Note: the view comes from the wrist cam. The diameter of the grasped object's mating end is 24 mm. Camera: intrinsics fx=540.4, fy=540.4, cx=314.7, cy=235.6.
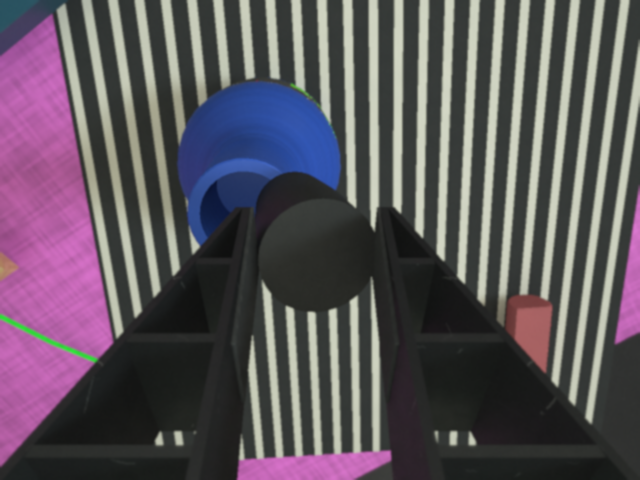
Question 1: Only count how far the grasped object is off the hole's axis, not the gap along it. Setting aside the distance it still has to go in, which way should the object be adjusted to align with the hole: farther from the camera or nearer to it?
Farther
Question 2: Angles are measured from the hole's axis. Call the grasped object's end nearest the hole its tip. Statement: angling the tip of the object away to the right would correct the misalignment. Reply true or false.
true
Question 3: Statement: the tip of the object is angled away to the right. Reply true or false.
false
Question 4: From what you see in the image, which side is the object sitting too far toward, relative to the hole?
The right
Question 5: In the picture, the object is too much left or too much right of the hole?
Too much right
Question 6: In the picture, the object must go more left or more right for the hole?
More left
